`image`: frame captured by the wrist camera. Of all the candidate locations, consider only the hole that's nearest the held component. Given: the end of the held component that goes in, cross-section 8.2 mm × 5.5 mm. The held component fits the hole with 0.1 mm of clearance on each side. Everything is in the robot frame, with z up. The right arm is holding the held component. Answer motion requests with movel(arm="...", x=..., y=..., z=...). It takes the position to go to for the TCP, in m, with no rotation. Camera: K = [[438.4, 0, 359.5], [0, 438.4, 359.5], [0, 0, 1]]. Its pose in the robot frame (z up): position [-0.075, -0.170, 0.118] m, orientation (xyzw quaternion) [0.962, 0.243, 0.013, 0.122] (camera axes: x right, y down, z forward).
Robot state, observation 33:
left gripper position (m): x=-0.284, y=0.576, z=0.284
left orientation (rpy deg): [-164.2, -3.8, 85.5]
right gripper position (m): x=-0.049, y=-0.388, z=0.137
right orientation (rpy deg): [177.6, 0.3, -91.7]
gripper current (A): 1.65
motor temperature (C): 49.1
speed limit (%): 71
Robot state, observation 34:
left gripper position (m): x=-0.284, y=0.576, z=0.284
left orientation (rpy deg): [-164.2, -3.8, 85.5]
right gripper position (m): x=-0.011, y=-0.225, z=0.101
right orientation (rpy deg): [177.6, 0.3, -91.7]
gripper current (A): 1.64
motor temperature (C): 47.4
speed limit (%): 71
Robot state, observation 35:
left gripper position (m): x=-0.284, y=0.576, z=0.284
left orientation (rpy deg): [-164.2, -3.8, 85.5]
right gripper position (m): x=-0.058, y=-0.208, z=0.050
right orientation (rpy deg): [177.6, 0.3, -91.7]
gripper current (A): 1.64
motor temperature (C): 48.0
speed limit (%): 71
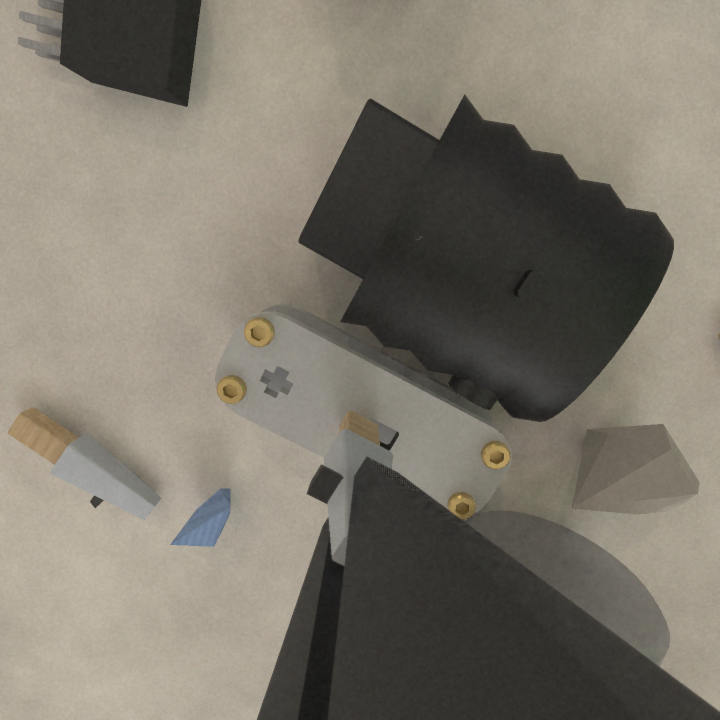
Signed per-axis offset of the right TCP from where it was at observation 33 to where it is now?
x=-0.009, y=0.180, z=-0.087
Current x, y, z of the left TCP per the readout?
x=-0.284, y=0.576, z=0.284
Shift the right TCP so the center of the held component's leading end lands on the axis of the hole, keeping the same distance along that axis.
movel(arm="right", x=-0.053, y=-0.208, z=0.050)
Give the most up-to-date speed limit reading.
71%
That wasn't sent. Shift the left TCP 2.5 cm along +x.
movel(arm="left", x=-0.259, y=0.576, z=0.284)
